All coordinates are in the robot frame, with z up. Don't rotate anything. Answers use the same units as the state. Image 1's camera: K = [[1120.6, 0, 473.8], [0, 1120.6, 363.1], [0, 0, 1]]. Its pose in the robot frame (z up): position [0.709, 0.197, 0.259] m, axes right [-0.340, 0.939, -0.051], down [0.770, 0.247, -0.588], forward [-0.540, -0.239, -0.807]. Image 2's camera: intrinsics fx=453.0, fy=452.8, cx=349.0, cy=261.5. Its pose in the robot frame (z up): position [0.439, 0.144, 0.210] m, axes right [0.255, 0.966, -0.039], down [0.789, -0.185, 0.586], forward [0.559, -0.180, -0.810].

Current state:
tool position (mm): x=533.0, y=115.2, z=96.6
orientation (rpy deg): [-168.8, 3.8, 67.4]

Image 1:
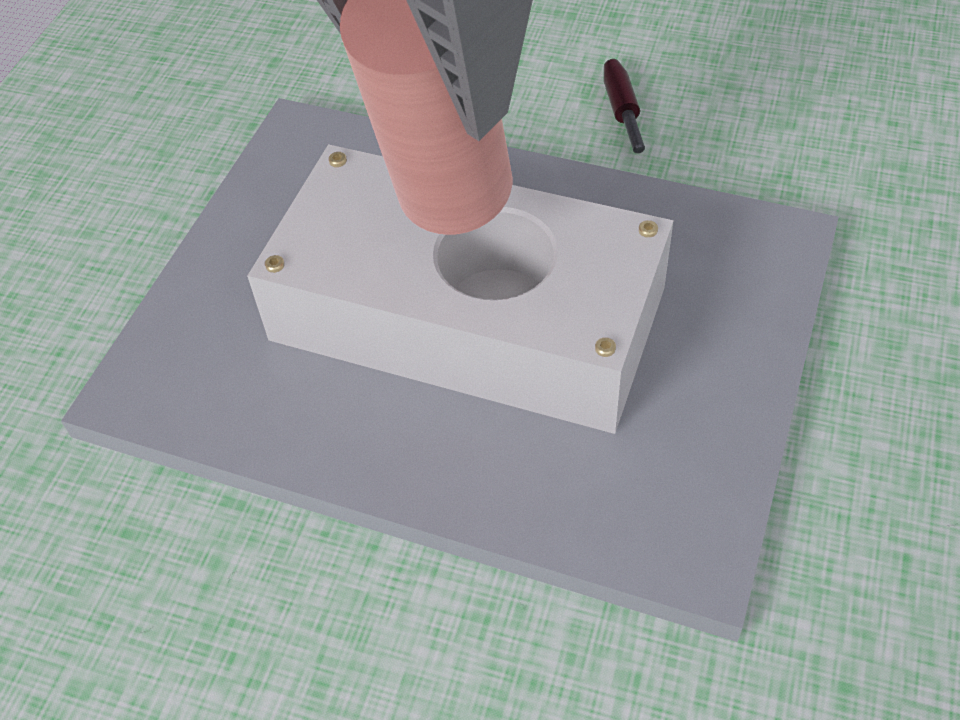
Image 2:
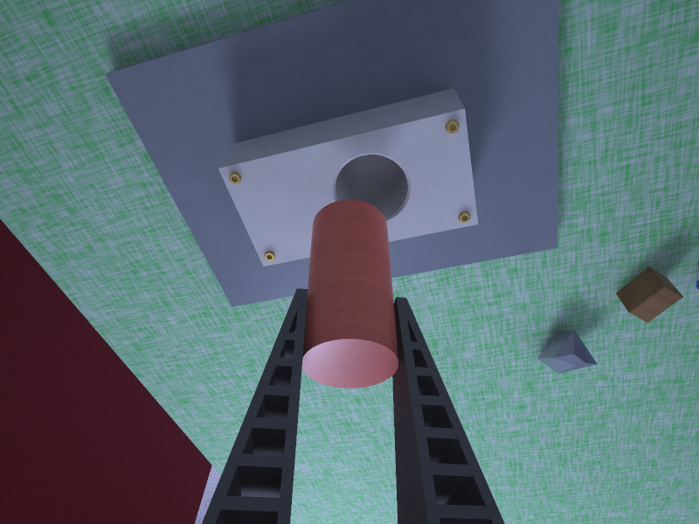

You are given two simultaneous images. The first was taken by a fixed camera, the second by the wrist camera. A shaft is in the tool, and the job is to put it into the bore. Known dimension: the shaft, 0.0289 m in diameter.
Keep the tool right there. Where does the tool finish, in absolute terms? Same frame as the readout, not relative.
x=533.0, y=115.2, z=96.6
